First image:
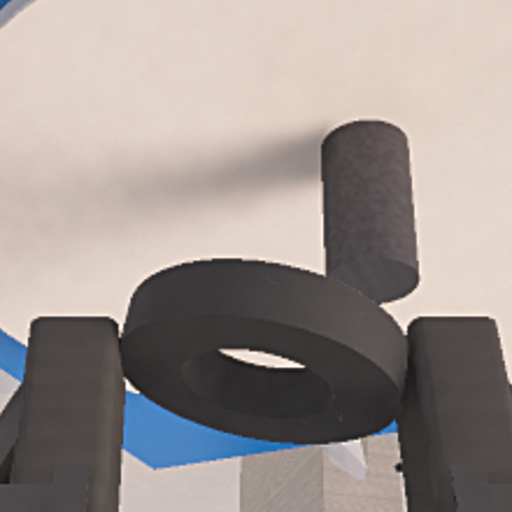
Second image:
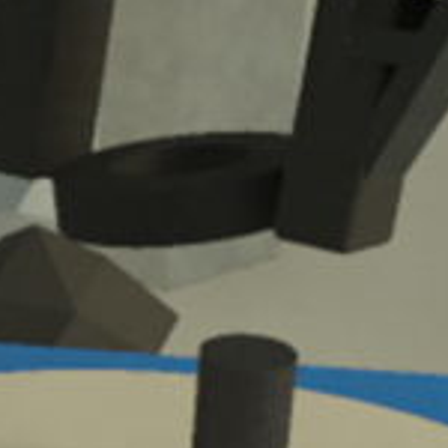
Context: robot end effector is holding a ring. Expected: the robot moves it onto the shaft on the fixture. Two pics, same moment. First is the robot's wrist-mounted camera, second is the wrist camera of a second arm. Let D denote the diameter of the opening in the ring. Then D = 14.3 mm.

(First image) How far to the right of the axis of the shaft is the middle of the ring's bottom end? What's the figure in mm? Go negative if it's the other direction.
-10.5

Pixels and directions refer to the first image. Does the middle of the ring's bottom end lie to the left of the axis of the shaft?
yes

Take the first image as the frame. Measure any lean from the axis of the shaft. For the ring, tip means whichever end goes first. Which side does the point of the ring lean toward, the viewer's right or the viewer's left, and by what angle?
The viewer's right, 10.2°

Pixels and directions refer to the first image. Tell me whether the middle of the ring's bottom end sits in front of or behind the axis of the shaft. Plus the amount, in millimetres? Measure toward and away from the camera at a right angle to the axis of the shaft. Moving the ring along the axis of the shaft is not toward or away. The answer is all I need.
in front, 8.3 mm

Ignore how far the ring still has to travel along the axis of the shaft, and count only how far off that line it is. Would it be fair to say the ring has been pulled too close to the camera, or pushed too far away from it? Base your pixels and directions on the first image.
pulled
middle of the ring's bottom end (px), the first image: (267, 333)
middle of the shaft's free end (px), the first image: (372, 282)
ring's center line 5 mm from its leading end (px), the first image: (257, 380)
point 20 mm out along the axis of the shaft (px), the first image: (382, 462)
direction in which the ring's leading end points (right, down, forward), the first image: [0.20, -0.88, 0.43]
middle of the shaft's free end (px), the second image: (248, 351)
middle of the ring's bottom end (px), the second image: (186, 214)
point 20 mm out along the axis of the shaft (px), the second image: (267, 151)
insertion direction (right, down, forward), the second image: [-0.03, 0.88, 0.47]
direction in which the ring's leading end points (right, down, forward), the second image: [0.12, 0.92, 0.38]
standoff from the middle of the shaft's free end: 9.9 mm
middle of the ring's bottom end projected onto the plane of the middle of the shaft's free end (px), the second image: (179, 306)
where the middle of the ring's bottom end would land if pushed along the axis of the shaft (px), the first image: (266, 244)
